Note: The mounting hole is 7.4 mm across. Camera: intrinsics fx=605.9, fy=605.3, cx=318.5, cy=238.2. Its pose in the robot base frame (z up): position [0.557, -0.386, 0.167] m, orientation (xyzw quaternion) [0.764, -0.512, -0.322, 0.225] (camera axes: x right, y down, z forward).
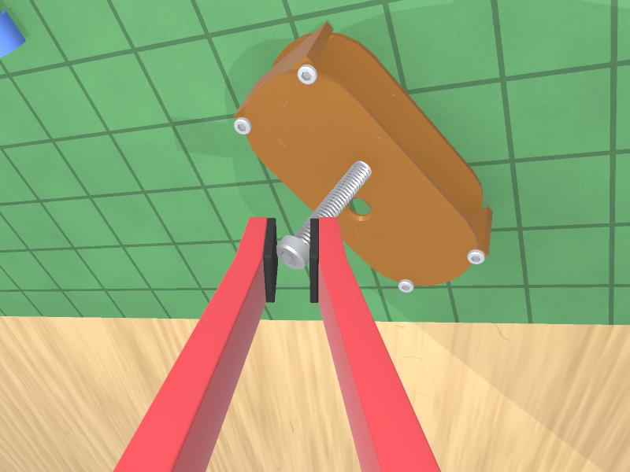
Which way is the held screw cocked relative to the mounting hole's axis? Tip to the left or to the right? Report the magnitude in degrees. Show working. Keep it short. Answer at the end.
Tip at [363, 168]
30 mm back along its center line: [305, 238]
If it were straight, that would be at [338, 237]
The difference has a component of 31.6 px to the left
At about 3.83 px/mm, that's 31.6 / 3.83 = 8.3 mm
Its tail end leans asin(8.3 / 30) = 16° that way, so its tip points to the right
Answer: 16° right

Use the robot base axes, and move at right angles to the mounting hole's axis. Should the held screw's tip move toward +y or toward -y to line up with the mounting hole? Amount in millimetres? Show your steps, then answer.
Move to the right ≈ 3.0 mm, along [0.07, -1.00, 0.00]
Move further from the camera ≈ 17.5 mm, along [-1.00, -0.07, 0.00]
y: 3.0 × -1.0 + 17.5 × -0.07 = -4.2 mm
Answer: 4.2 mm -y

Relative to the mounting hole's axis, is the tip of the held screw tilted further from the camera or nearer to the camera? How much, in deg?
12° nearer

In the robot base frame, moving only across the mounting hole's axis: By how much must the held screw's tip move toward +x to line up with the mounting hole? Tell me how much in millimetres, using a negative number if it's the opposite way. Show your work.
Move to the right ≈ 3.0 mm, along [0.07, -1.00, 0.00]
Move further from the camera ≈ 17.5 mm, along [-1.00, -0.07, 0.00]
x: 3.0 × 0.07 + 17.5 × -1.0 = -17.3 mm
Answer: -17.3

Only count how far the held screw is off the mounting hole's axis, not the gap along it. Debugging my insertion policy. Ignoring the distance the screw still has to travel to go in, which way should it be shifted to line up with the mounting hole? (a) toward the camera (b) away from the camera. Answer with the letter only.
b

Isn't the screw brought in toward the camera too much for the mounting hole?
Yes

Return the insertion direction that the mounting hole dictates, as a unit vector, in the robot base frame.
[0.00, 0.00, -1.00]

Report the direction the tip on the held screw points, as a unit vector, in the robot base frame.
[0.22, -0.26, -0.94]

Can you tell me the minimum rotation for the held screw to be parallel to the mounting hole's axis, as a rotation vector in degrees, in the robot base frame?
[15, 13, 0]
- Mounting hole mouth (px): [359, 209]
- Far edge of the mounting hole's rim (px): [356, 217]
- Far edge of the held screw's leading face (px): [361, 174]
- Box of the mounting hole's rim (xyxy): [348, 200, 370, 218]
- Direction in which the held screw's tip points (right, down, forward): [0.55, -0.68, 0.49]
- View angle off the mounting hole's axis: 42°
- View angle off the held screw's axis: 53°
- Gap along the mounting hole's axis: 2.0 mm
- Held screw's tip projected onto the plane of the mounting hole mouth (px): [364, 164]
